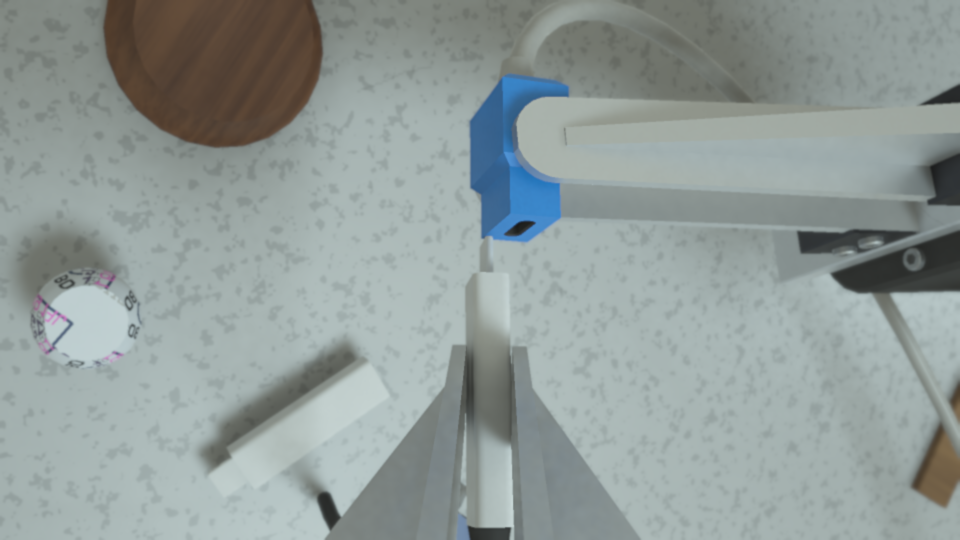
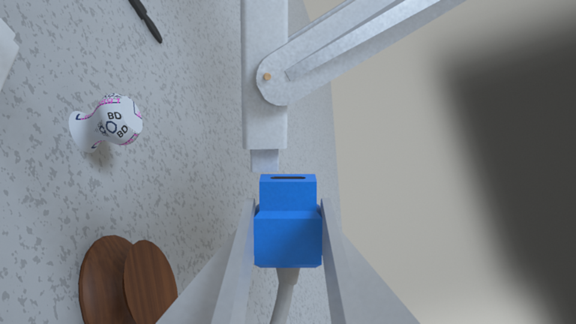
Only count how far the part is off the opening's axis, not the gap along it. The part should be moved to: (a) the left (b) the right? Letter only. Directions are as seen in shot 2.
b
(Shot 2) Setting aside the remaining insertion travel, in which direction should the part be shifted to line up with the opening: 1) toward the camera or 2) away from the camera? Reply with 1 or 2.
1
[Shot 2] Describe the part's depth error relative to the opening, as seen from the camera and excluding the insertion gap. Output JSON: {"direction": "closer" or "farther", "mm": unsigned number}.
{"direction": "farther", "mm": 3.9}
